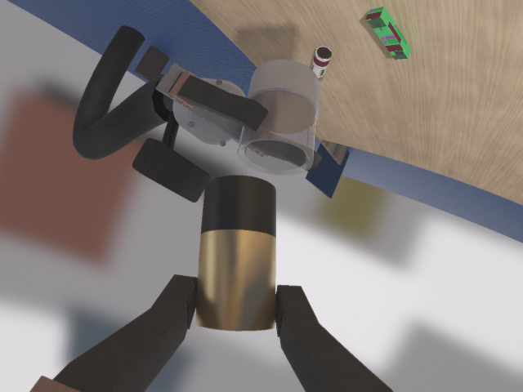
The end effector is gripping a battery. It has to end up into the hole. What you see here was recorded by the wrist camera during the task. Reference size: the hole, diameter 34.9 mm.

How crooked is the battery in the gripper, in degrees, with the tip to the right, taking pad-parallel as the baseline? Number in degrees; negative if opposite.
-3
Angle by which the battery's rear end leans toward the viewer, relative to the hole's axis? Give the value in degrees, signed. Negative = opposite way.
2
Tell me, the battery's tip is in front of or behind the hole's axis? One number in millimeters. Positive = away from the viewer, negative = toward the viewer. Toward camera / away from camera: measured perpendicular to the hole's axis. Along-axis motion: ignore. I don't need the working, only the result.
-14.9
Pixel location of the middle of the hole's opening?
[274, 159]
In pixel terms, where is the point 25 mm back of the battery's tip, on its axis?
[238, 243]
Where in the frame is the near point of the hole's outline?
[279, 143]
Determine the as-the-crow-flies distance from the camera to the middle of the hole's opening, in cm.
14.9 cm
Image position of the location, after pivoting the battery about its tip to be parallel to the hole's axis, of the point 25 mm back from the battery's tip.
[230, 242]
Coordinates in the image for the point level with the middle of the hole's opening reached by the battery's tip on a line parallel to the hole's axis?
[250, 141]
